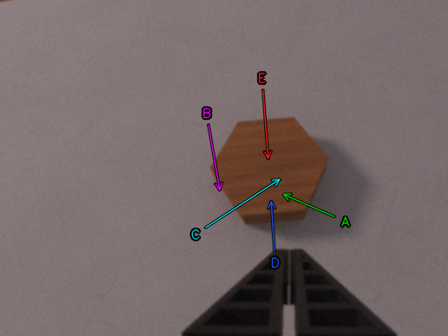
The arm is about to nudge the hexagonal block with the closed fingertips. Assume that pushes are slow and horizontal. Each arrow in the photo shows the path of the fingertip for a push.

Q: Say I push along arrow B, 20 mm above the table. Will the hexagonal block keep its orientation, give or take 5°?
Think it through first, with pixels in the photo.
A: The push goes from [208, 124] to [219, 189].
In the photo, it goes mostly down.
The center of mass is at [270, 169]. Projected to the push's height, it's at [269, 165].
The push's line passes left of the center of mass.
Pushing down, left of the center of mass, turns it counterclockwise.
Answer: No
